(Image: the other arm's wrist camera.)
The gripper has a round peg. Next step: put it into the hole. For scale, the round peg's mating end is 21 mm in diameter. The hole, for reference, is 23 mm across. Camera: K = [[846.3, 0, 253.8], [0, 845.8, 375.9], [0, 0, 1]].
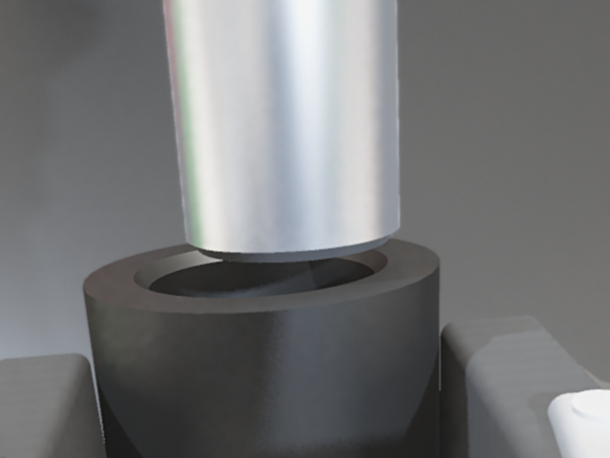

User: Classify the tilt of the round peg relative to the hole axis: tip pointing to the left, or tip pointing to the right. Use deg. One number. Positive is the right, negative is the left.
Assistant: 0

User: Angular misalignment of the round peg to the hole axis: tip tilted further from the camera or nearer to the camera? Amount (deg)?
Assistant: 0°

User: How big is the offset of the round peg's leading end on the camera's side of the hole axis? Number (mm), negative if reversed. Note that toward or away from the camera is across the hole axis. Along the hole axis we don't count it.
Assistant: 1.0

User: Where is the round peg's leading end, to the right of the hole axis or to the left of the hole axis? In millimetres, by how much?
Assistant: 3.4 mm right

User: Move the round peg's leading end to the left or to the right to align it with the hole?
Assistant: left

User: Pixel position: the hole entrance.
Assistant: [260, 265]

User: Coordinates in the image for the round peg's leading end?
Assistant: [292, 242]

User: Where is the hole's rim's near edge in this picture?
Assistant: [259, 293]

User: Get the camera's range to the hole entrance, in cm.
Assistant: 8.7 cm

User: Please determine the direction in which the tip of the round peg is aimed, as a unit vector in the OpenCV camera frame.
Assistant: [0.07, 0.94, 0.33]

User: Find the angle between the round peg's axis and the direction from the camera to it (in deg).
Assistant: 79

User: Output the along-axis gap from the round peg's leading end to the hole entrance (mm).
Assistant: 2.4

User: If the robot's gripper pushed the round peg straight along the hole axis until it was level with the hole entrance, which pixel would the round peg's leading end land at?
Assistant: [294, 265]
